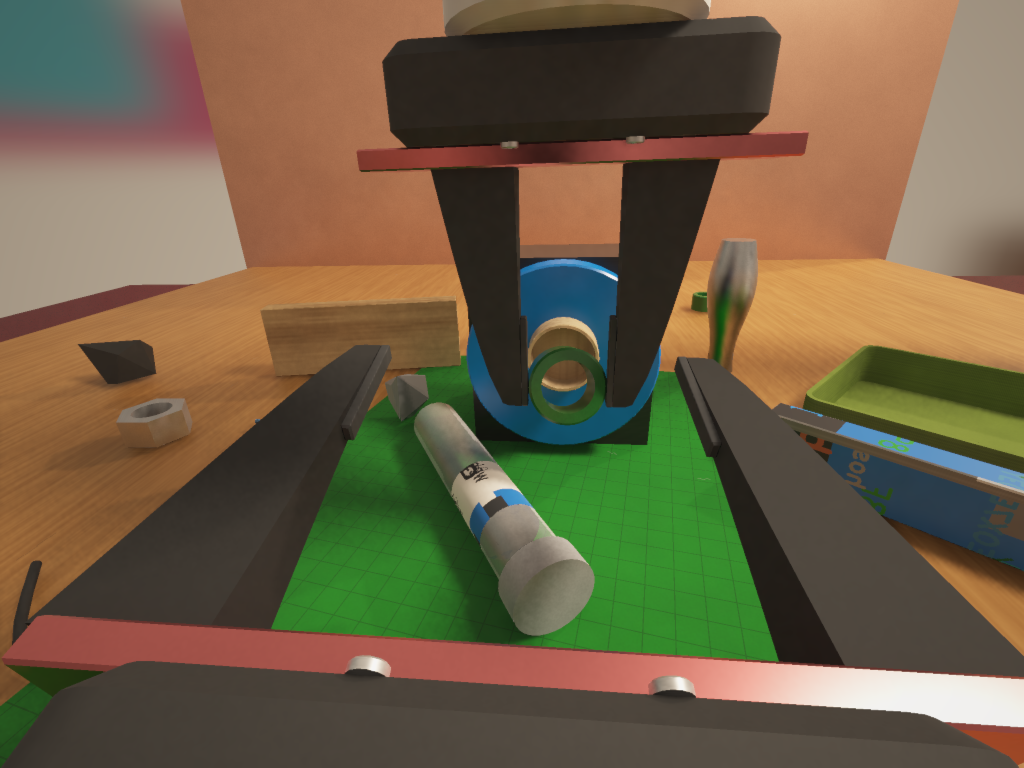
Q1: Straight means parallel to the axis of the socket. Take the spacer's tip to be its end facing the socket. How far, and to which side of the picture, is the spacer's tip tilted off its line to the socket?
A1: 7° to the left
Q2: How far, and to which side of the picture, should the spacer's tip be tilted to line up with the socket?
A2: 7° to the right
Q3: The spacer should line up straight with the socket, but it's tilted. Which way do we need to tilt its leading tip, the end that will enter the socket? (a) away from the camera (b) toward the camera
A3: b
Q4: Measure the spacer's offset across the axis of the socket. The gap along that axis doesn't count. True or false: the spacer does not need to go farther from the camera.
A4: False
